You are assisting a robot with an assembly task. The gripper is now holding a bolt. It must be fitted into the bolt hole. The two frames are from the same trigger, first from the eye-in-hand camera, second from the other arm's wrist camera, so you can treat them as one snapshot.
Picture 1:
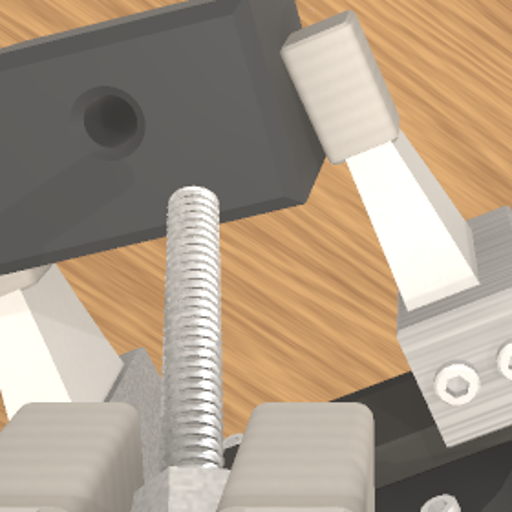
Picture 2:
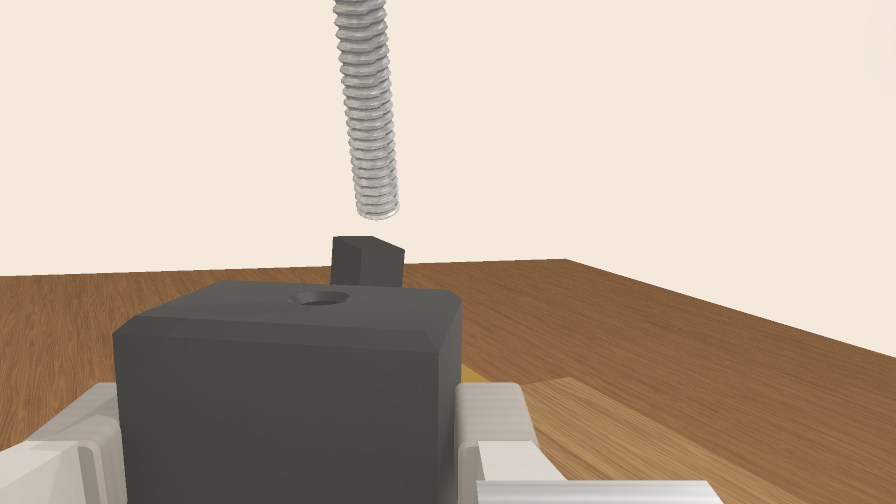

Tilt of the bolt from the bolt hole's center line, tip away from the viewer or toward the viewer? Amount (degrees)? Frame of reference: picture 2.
away, 28°
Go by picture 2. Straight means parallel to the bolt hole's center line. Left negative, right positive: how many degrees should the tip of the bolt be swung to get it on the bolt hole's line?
-6°
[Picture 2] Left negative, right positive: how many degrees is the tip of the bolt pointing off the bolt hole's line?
6°
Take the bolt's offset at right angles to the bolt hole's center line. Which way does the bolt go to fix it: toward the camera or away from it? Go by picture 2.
Away from the camera, 11 mm.
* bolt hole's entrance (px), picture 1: (107, 123)
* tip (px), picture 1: (193, 203)
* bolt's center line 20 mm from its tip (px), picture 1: (192, 362)
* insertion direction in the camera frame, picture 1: [0.00, -0.24, 0.97]
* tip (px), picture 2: (378, 209)
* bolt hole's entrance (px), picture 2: (319, 297)
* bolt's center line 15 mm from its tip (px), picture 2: (366, 81)
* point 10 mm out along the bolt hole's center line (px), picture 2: (318, 223)
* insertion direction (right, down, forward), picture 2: [-0.01, 0.99, 0.16]
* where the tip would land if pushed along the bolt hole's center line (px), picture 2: (379, 317)
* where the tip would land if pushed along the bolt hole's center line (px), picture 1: (218, 173)
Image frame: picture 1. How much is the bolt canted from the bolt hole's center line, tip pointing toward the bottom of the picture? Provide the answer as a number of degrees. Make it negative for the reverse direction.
-27
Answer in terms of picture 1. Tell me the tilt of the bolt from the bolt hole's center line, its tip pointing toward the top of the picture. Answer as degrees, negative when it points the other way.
27
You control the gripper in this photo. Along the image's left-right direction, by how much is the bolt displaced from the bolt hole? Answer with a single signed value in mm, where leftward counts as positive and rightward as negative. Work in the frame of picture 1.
-12 mm
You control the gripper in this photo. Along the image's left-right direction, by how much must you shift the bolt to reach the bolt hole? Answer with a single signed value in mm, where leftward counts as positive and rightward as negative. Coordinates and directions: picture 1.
+12 mm
